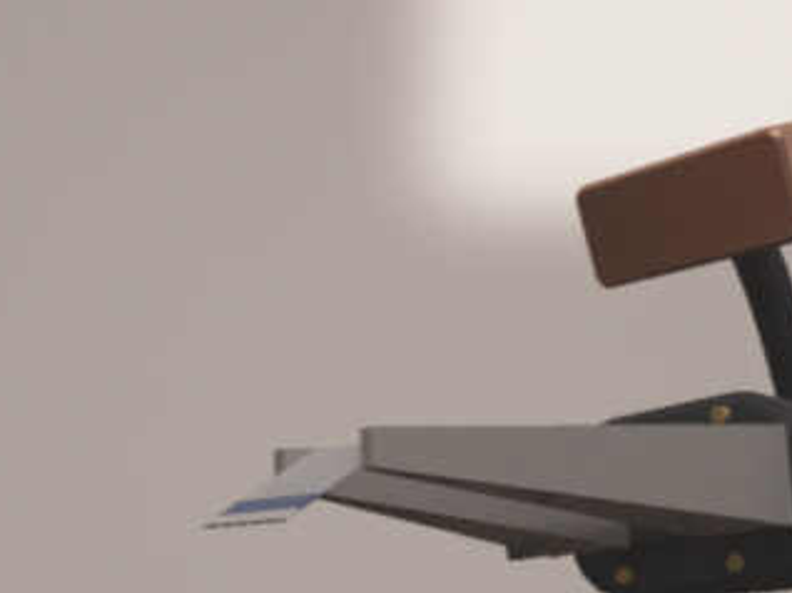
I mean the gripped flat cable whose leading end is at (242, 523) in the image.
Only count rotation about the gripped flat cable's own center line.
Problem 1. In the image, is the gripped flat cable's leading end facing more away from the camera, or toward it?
Toward
